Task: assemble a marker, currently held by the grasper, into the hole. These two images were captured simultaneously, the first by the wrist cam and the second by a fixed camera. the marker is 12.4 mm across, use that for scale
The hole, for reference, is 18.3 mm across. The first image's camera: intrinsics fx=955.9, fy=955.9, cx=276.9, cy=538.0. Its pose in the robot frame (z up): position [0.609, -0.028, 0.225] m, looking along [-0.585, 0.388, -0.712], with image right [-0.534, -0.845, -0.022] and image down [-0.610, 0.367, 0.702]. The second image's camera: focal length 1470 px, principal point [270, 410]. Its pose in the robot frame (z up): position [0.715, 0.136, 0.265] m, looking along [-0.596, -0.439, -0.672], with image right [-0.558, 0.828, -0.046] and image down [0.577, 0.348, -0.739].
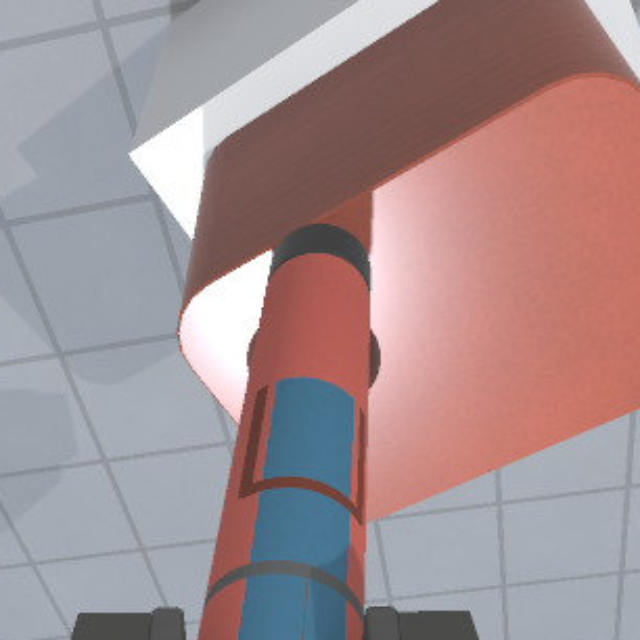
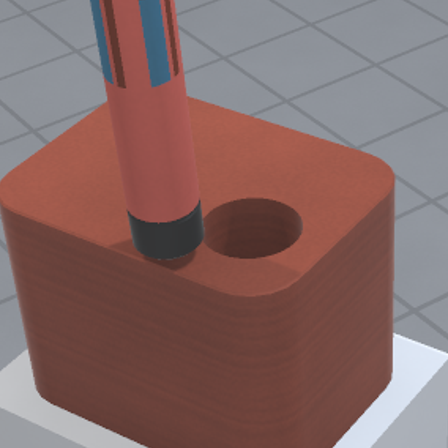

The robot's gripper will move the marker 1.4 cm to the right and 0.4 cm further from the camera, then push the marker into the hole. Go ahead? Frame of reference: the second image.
Not yet. Tilt the marker's rear end 4° further from the camera, pivoting on its leading end. Then make that move, and push it straight in.
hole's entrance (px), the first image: [313, 361]
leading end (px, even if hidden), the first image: [320, 268]
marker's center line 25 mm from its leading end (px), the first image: [309, 377]
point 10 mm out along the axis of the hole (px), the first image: [314, 405]
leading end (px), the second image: [168, 239]
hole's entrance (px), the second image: [251, 227]
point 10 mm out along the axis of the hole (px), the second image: [247, 179]
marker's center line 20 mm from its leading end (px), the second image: [154, 144]
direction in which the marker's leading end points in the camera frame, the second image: [0.07, 0.68, 0.73]
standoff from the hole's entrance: 0.2 cm
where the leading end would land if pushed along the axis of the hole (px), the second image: [170, 249]
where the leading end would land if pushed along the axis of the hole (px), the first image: [320, 260]
